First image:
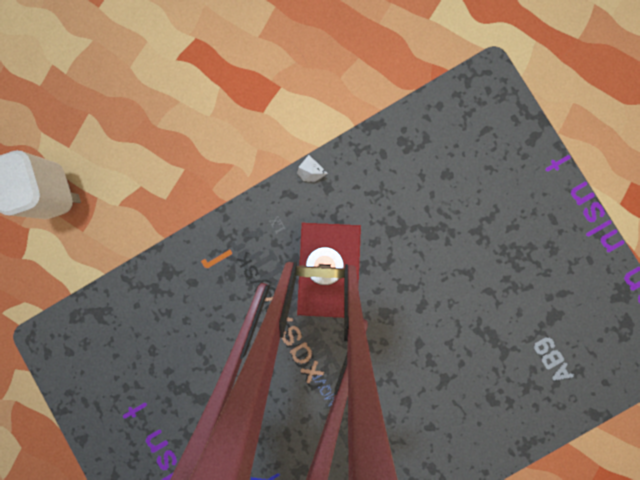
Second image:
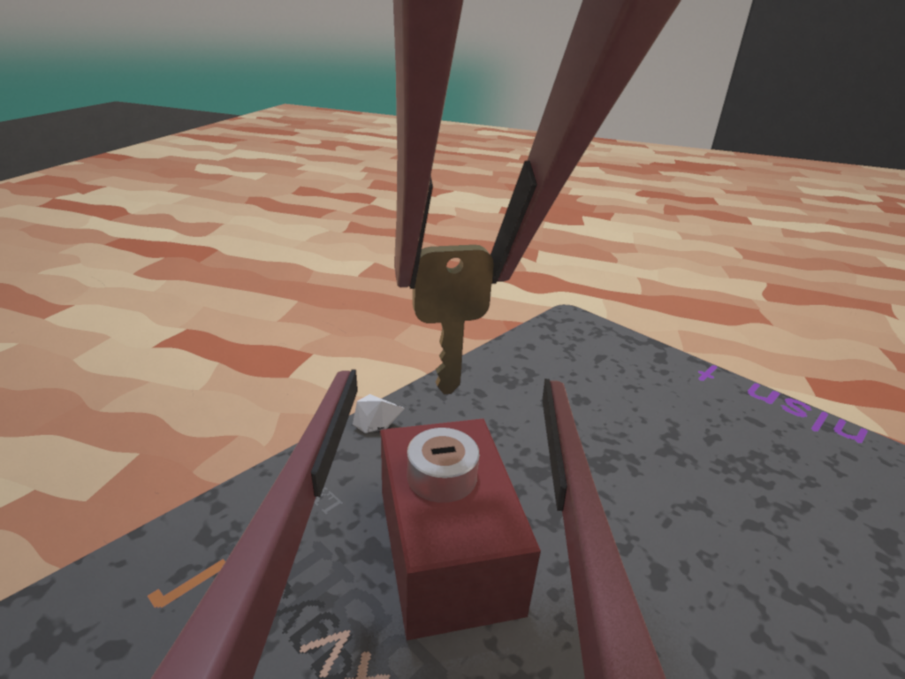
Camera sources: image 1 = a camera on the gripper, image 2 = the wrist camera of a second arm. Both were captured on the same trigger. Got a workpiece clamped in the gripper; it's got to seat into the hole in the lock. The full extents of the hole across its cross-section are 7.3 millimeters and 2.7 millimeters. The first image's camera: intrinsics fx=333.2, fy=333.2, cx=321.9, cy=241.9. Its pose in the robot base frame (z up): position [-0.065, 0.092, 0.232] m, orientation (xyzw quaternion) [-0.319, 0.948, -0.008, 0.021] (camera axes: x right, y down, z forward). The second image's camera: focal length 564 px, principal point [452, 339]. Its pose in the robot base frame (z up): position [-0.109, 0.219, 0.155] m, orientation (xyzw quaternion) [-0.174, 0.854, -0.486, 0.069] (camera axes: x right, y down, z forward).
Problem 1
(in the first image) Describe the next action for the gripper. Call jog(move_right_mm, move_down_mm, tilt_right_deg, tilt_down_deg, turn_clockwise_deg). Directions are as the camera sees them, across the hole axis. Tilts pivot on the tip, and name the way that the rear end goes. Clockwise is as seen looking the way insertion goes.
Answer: jog(0.0, 0.0, 0, 0, 0)
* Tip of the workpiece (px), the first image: [323, 267]
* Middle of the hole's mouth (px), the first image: [324, 266]
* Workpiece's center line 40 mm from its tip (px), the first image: [319, 272]
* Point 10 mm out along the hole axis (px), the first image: [324, 266]
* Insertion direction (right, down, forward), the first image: [0.04, 0.03, 1.00]
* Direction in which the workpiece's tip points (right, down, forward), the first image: [0.04, 0.03, 1.00]
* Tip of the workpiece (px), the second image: [446, 392]
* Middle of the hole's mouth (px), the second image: [443, 450]
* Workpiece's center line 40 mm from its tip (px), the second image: [453, 257]
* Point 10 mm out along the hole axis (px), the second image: [445, 424]
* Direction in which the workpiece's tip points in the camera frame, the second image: [-0.05, 0.85, 0.52]
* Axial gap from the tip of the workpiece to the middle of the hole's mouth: 21.4 mm
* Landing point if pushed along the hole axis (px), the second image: [443, 450]
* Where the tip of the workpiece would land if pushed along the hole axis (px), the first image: [324, 266]
